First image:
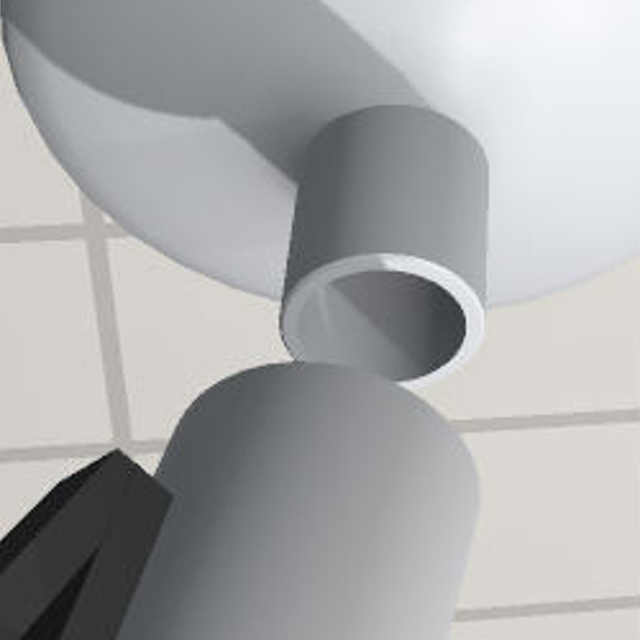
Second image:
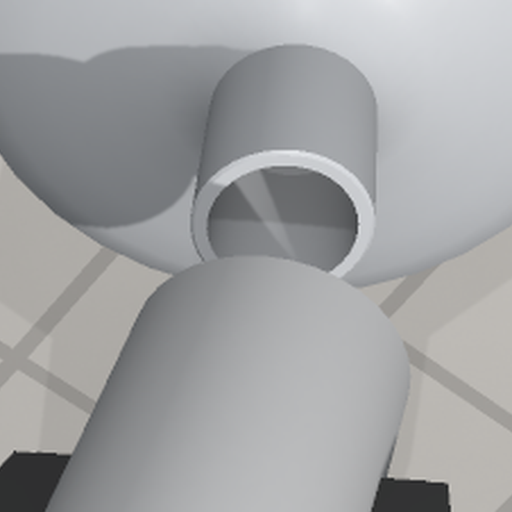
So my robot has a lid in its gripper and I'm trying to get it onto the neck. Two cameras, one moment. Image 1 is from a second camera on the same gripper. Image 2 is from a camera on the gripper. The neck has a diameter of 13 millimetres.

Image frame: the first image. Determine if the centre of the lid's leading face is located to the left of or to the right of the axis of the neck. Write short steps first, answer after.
Leading end at [326, 478], neck at [382, 328]
Gap along the axis ≈ 10.0 mm
Pushed straight on, it lands at [340, 350]
Its miss has a component of 40.1 px to the left
Scale that way ≈ 15.91 px/mm
Offset = 40.1 / 15.91 = 2.5 mm
Final answer: left
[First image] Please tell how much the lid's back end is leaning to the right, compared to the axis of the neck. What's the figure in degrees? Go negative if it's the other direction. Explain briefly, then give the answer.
Leading end at [326, 478]
10 mm back along its center line: [280, 610]
If it were straight, that would be at [310, 625]
The difference has a component of 31.9 px to the left
At about 18.39 px/mm, that's 31.9 / 18.39 = 1.7 mm
Its back end leans asin(1.7 / 10) = 10° that way, so its leading end points to the right
Final answer: -10
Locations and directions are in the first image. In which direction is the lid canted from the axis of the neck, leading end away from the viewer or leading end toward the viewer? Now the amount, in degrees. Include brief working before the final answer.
If it were straight, the lid would be seen about 52° from end-on
It's seen about 47° from end-on
Its back end leans 52 - 47 = 5° toward the viewer, so its leading end points away from the viewer
Final answer: 5 deg away
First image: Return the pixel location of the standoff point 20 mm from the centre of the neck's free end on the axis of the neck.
[359, 601]
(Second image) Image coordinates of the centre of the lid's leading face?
[272, 361]
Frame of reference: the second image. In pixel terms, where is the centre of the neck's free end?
[283, 226]
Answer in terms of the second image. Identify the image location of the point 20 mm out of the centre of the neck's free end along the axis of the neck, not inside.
[263, 431]
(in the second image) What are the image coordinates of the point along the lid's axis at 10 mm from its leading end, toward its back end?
[230, 478]
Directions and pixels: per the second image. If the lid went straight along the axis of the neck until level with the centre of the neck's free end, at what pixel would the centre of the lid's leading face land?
[282, 264]
